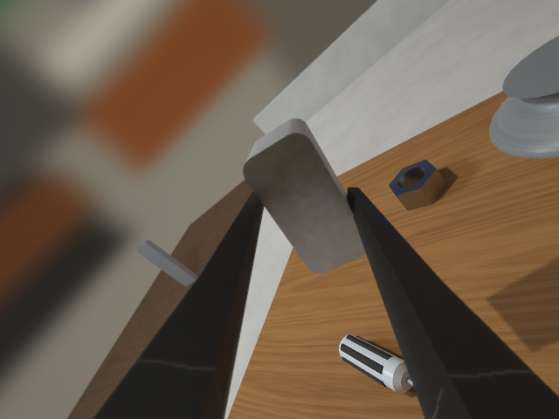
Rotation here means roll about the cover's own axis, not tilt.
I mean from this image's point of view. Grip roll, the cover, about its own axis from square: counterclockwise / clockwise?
counterclockwise
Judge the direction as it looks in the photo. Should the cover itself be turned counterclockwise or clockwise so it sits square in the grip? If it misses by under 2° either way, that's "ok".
clockwise
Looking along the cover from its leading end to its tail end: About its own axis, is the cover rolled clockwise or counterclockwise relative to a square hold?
clockwise
